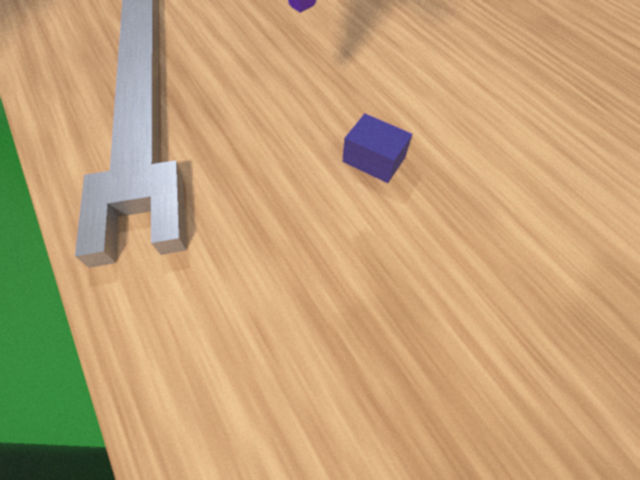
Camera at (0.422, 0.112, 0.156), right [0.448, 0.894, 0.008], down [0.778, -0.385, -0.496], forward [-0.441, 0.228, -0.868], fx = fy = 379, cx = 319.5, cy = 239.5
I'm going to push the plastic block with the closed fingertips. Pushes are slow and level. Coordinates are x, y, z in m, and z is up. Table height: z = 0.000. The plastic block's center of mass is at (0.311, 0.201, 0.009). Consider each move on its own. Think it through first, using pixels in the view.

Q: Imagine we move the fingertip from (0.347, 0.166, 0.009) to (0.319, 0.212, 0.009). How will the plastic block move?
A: Center of mass: (376, 148)
Path: (351, 226) to (403, 151)
Looking along the push, its line passes 0.013 m right of the center of mass.
Pushing on the right turns it counterclockwise.
Answer: It slides, and turns counterclockwise by about 55° (seen from above).

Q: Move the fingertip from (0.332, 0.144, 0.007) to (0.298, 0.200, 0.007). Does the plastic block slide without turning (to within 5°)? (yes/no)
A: Center of mass: (376, 148)
Path: (293, 221) to (362, 134)
Looking along the push, its line passes 0.011 m left of the center of mass.
Pushing on the left turns it clockwise.
Answer: no
